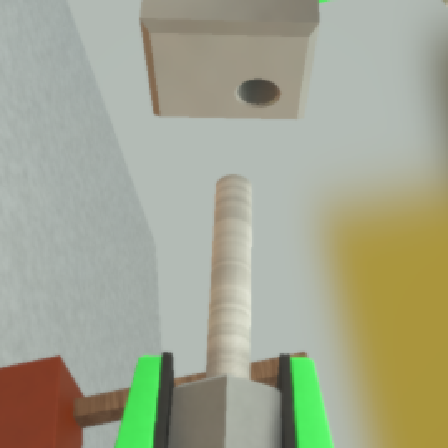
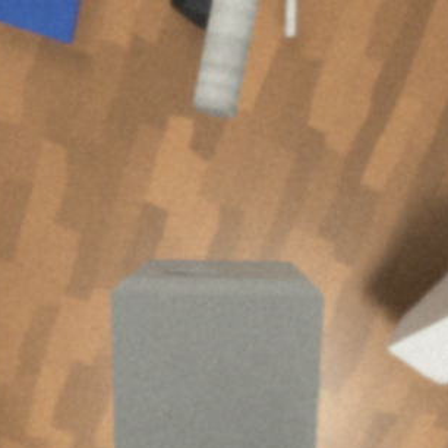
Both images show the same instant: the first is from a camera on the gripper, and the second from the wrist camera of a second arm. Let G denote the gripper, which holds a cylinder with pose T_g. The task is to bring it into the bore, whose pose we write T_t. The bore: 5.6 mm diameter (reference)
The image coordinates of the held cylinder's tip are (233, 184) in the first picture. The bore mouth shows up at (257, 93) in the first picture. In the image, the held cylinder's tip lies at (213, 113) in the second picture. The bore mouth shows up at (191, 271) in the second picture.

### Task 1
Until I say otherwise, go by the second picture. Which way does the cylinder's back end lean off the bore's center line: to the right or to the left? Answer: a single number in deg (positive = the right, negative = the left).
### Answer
11
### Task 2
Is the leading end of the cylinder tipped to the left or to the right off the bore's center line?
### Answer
left
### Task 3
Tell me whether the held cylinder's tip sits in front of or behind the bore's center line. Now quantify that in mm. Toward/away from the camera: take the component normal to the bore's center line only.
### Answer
2.9 mm behind
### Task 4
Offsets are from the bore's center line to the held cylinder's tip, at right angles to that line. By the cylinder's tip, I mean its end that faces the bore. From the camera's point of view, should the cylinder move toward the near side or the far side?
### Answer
Toward the near side.
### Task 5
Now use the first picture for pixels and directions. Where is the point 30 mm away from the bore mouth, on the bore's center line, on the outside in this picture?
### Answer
(257, 297)
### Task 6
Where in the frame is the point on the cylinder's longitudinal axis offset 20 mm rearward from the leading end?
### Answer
(229, 325)
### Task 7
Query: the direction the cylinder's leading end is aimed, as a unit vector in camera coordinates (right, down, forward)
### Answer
[0.02, -0.77, 0.64]
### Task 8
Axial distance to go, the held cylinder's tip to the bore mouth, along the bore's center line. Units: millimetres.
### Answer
15.9 mm
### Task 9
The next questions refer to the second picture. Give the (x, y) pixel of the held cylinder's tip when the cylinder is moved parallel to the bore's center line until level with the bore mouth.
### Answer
(211, 268)
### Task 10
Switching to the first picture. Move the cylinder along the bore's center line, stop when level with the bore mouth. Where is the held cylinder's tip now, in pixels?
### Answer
(235, 84)
